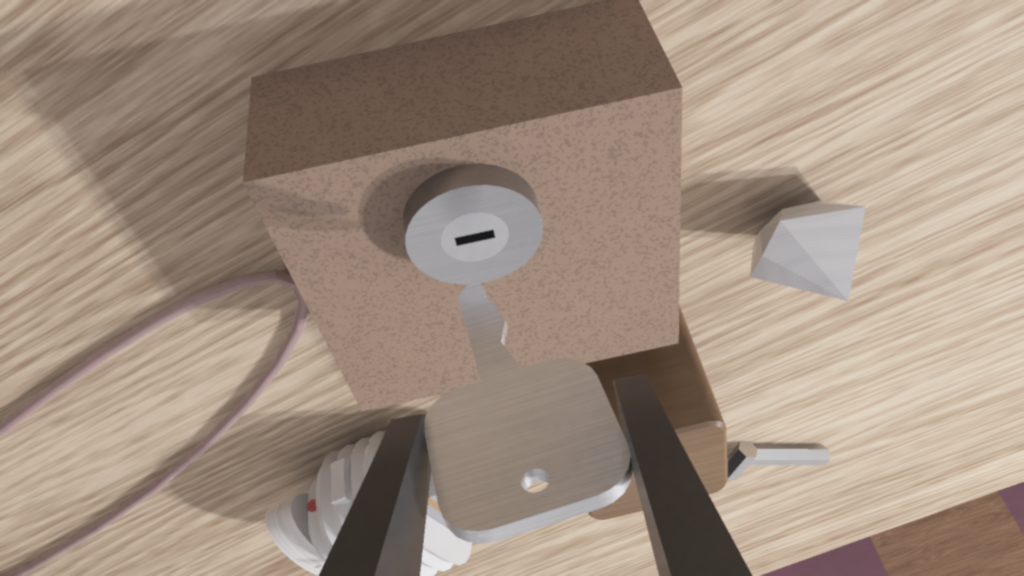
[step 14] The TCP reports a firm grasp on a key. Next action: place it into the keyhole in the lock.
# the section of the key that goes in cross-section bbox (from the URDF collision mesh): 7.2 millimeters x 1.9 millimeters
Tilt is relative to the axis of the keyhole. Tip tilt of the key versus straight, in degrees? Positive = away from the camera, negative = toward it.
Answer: +12°

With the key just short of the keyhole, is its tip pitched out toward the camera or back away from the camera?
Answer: Back away from the camera

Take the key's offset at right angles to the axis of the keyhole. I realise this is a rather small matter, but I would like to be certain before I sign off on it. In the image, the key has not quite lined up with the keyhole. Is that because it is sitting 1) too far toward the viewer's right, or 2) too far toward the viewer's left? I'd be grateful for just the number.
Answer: 2

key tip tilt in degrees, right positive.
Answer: -5

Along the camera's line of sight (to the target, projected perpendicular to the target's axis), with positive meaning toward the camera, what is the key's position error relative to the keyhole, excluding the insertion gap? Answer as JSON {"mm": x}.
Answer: {"mm": -1.8}

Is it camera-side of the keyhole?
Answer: No.
